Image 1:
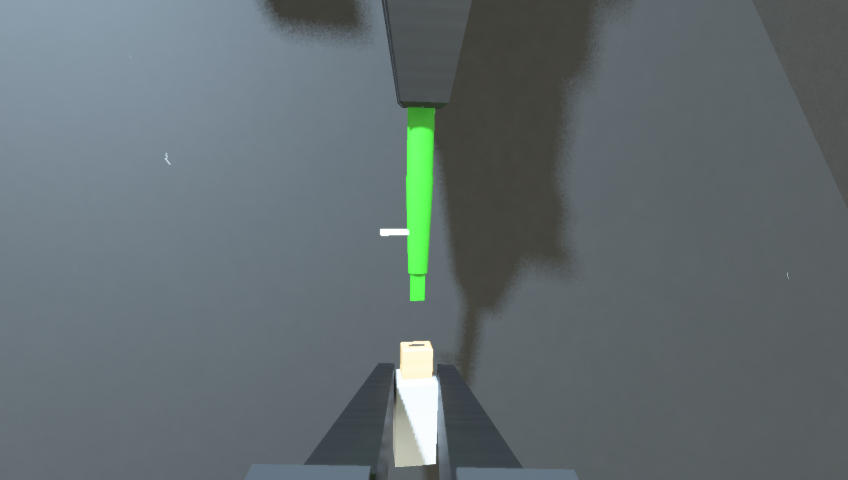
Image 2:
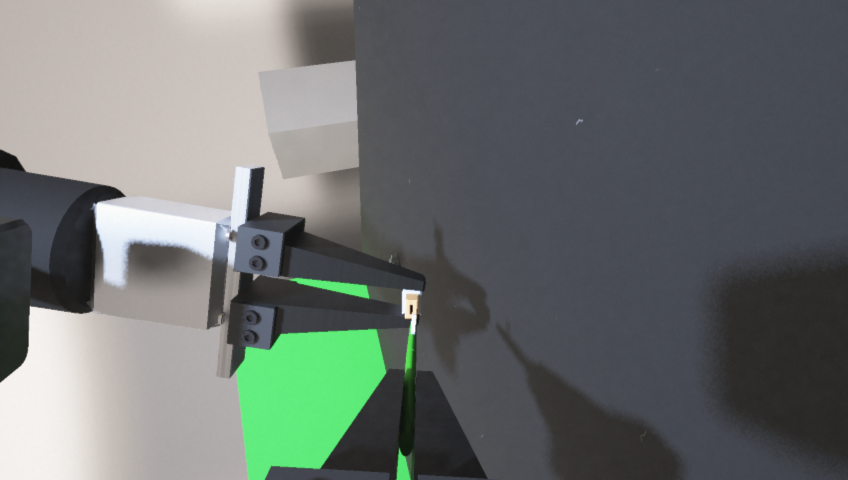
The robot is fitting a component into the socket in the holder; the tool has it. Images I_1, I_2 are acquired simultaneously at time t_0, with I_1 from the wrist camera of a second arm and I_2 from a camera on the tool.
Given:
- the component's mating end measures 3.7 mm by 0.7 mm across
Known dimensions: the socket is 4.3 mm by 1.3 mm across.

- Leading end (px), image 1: [417, 300]
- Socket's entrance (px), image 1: [416, 345]
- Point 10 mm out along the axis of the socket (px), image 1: [417, 308]
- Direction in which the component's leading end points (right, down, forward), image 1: [-0.02, 0.97, 0.24]
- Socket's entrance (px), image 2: [411, 309]
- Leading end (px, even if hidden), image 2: [413, 321]
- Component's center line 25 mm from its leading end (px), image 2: [411, 350]
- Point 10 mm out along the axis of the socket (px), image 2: [410, 319]
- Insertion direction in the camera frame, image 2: [0.00, -0.21, 0.98]
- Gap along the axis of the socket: 11.8 mm
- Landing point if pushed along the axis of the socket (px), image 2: [414, 309]
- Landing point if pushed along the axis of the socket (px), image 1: [416, 343]
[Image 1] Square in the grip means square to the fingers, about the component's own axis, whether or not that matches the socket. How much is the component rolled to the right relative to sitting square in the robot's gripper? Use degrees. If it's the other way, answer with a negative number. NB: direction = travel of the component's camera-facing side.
0.0
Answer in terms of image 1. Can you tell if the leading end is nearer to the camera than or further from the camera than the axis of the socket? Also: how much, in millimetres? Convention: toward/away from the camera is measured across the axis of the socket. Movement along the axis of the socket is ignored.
1.2 mm further
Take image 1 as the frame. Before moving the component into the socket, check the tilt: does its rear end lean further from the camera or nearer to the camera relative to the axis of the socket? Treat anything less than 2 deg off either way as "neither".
neither
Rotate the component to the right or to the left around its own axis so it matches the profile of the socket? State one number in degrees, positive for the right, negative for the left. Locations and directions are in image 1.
+1.9
